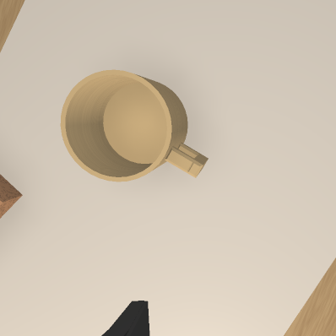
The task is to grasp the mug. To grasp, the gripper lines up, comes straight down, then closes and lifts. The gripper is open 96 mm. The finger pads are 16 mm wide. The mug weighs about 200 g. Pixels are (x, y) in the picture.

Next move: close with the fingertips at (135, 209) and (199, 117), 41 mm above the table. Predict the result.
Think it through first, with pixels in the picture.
Way in: clear.
The fingers overlap it by 36 mm from their tips.
Width at the pads: 11 mm
Once gripped, the pads press on it head-on.
Weight: about 200 g
Center of mass: (140, 128), 32 mm horizontally from the middle of where it's gripped
The pads can hold that.
Answer: It's held firmly, and lifts cleanly.
